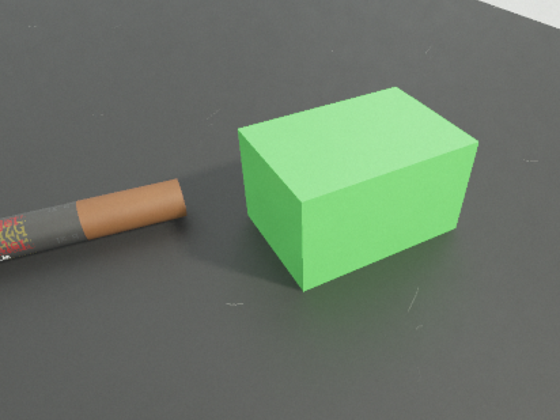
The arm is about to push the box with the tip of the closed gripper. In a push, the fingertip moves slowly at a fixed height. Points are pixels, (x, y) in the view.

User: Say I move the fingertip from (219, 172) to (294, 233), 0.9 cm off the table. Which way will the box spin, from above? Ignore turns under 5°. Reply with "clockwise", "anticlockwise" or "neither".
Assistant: anticlockwise
